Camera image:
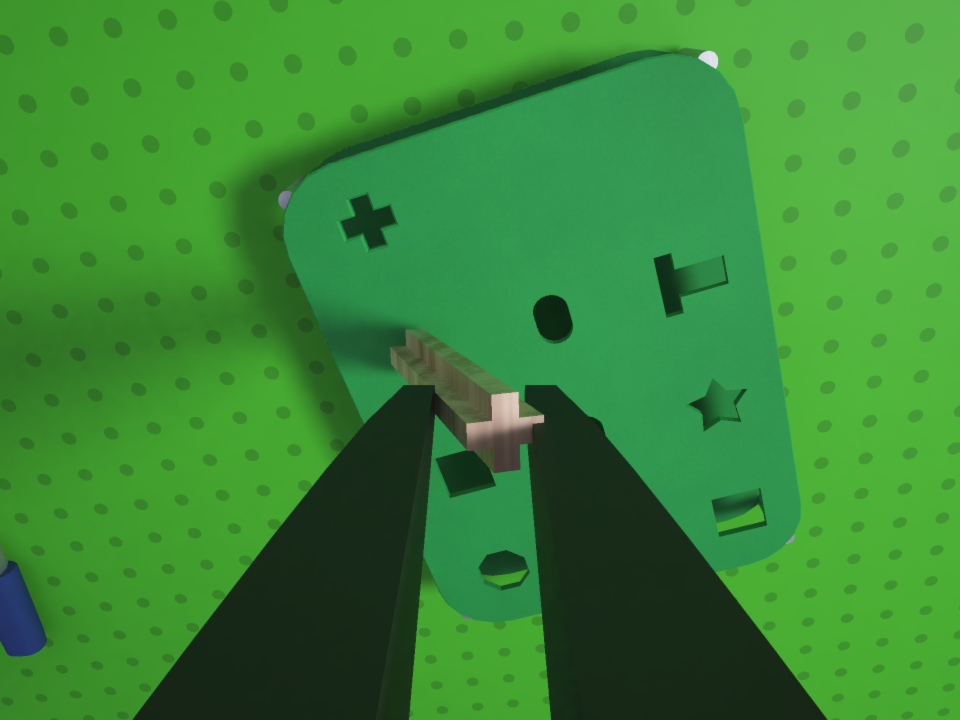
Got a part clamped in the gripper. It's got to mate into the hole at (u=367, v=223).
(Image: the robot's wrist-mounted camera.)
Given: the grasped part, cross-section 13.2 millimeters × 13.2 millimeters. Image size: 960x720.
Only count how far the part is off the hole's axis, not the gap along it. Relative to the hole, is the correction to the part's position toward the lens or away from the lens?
Toward the lens

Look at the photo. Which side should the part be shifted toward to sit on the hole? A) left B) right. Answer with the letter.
A

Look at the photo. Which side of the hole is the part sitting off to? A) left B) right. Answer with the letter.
B

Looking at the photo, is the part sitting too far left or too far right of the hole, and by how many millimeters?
Too far right, 22 mm

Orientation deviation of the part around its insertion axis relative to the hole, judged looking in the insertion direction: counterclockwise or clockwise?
clockwise

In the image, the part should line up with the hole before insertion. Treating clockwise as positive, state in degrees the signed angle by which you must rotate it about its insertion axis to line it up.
-18°

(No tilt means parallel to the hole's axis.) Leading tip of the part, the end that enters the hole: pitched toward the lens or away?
Away

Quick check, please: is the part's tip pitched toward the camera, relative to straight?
No

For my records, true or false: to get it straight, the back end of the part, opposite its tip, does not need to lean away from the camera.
False

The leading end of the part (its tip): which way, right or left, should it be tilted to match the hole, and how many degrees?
Right, 10°

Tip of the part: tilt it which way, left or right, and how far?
10° to the right
